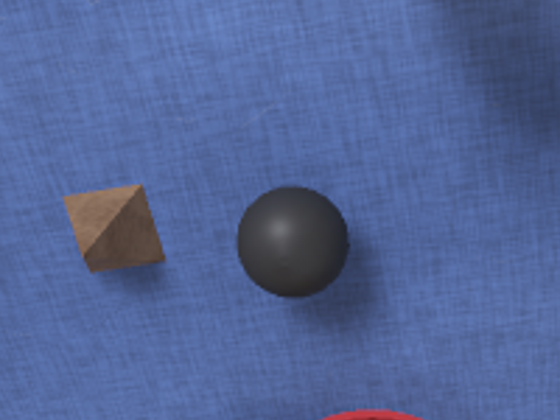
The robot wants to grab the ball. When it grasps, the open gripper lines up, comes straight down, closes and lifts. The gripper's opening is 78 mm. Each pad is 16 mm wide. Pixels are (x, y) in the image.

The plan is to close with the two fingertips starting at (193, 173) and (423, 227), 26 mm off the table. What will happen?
It slips out of the fingers as they lift.
